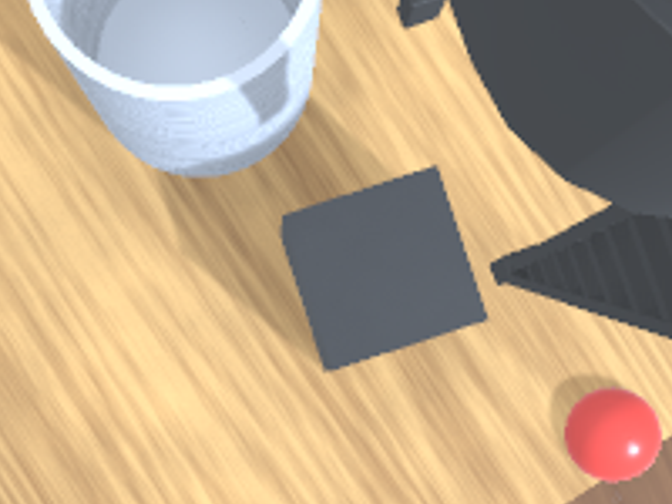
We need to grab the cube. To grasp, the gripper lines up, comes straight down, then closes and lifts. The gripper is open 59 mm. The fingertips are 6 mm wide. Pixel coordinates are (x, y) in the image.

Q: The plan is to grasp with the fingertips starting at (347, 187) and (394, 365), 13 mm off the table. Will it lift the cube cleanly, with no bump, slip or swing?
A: Yes
